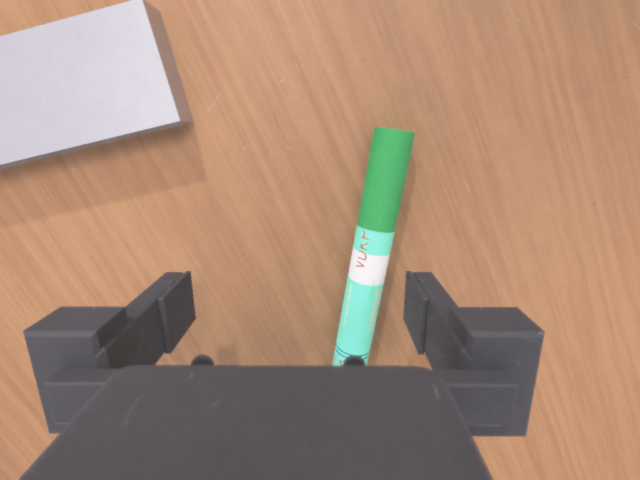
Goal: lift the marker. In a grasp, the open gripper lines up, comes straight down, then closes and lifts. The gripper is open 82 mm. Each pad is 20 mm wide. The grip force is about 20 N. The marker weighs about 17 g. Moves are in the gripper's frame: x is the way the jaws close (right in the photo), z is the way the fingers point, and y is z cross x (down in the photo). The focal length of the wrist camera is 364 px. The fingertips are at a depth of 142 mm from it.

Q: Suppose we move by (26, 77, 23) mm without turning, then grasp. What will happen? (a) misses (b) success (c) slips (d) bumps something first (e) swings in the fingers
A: b

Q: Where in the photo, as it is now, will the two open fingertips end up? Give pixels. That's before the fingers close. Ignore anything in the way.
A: (275, 414) and (438, 415)

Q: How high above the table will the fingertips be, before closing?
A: 5 mm
